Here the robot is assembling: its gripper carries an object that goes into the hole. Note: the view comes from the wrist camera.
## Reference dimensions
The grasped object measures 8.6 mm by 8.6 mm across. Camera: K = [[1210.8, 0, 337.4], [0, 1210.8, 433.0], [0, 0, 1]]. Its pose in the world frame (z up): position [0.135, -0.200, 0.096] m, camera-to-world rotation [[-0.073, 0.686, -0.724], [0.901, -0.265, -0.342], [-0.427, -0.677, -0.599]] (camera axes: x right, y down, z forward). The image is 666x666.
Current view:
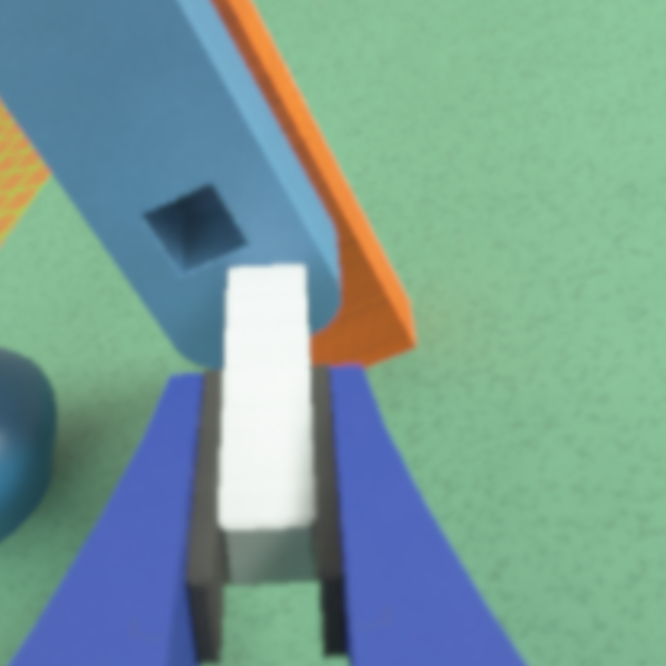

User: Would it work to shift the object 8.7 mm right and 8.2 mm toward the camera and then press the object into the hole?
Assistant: No. That move goes the wrong way. Twist the object 24° counterclockwise, as seen from its tail end. Shift the object 8.7 mm left and 8.2 mm toward the camera. Then push it straight in.
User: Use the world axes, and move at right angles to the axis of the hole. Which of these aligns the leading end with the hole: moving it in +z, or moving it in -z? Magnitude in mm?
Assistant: 11.4 mm +z
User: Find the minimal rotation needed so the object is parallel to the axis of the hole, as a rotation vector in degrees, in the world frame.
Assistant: [0, 0, 0]
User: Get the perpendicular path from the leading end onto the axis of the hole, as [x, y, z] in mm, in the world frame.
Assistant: [0.4, -3.3, 11.4]
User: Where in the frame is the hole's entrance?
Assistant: [195, 230]
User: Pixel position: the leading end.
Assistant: [268, 295]
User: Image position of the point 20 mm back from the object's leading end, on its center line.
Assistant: [269, 401]
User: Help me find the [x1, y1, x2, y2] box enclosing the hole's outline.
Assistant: [141, 183, 249, 275]
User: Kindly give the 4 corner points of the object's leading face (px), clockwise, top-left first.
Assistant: [234, 270], [299, 266], [302, 320], [239, 323]
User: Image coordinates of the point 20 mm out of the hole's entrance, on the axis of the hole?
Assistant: [187, 333]
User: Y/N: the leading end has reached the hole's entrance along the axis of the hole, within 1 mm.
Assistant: Yes
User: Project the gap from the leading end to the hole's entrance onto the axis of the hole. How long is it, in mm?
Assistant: 0.1 mm
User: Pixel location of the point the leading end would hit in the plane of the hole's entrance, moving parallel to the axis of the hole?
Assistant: [268, 294]
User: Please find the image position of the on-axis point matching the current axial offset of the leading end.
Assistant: [195, 231]
